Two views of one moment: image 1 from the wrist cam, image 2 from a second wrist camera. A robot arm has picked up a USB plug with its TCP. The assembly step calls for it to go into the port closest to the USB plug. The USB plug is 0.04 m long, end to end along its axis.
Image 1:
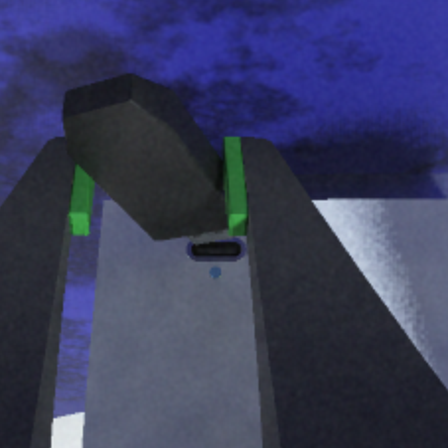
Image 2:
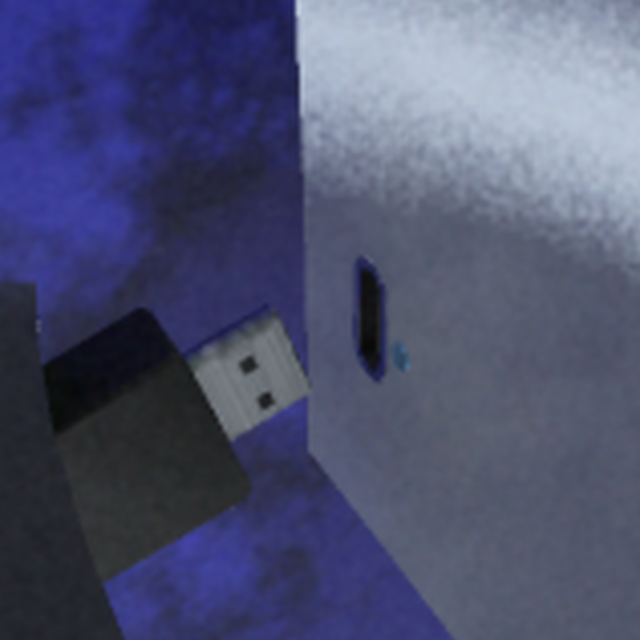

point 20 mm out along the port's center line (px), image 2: (104, 418)
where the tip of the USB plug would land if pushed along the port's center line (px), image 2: (370, 318)
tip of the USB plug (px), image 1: (214, 235)
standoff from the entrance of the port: 6.2 mm
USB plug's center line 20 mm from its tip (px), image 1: (164, 175)
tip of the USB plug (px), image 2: (291, 347)

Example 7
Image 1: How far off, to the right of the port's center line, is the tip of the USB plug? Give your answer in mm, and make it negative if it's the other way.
0.1
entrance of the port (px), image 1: (216, 249)

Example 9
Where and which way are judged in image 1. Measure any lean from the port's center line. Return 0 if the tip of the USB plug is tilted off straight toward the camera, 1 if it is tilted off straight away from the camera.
0

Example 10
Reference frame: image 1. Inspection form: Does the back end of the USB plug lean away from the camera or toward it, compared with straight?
The back end leans 6° away from the camera.
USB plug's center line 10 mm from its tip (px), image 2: (164, 423)
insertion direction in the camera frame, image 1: [0.11, 0.45, 0.88]
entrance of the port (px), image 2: (370, 320)
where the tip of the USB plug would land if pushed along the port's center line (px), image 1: (217, 249)

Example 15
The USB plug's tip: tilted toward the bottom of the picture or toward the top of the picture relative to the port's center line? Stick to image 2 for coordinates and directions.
up

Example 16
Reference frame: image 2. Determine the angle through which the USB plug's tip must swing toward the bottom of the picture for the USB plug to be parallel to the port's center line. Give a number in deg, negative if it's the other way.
11
